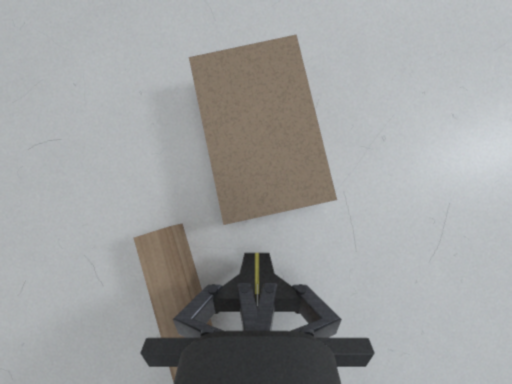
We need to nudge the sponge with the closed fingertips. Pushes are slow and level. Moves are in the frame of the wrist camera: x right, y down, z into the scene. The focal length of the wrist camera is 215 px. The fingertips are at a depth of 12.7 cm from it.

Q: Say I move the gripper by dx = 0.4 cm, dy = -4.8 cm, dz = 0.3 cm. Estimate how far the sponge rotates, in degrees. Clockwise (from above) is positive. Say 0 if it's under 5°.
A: 0

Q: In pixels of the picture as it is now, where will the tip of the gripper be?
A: [263, 177]

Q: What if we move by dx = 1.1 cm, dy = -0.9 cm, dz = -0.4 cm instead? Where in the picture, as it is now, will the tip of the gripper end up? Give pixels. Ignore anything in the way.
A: [276, 244]
